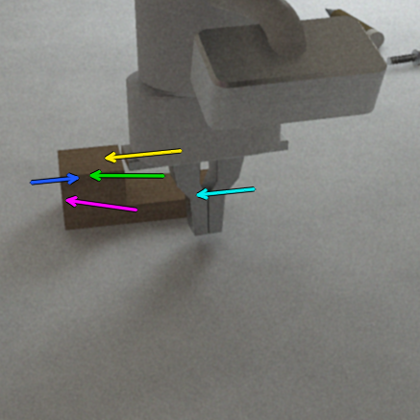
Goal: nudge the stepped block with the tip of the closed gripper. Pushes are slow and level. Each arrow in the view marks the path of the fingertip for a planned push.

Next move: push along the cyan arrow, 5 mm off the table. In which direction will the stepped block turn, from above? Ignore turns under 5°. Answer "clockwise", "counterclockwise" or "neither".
neither

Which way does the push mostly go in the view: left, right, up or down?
left
